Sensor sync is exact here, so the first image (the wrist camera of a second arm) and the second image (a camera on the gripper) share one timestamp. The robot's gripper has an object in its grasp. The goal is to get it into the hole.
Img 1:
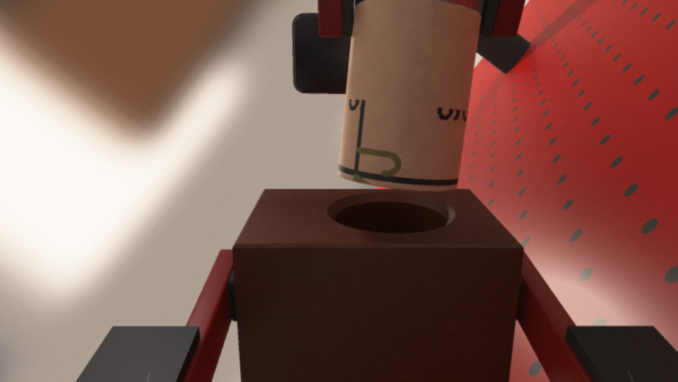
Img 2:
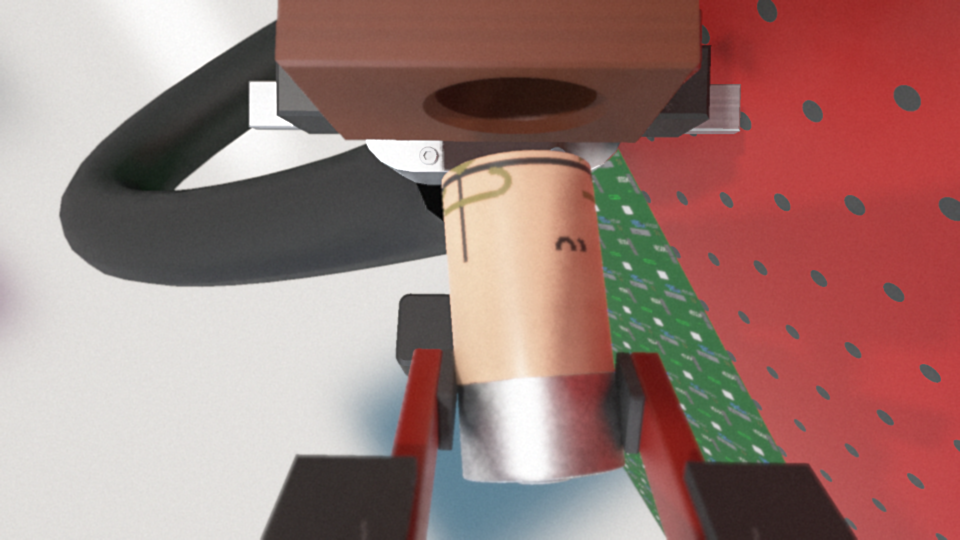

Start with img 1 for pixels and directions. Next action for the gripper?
Swing the object's rear end 5° left and 7° toward the camera, pivoting on its leading end. Shift the object 1.3 mm left and 7.8 mm away from the camera. Then push it straight in.
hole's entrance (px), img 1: (390, 210)
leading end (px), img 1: (396, 181)
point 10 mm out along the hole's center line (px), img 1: (391, 169)
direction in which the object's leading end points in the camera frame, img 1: [-0.10, 0.98, 0.16]
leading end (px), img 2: (515, 175)
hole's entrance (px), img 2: (515, 109)
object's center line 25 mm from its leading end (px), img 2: (529, 317)
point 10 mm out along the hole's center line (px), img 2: (514, 169)
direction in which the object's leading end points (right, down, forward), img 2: [-0.08, -0.98, 0.19]
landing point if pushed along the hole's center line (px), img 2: (516, 122)
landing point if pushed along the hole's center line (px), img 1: (395, 221)
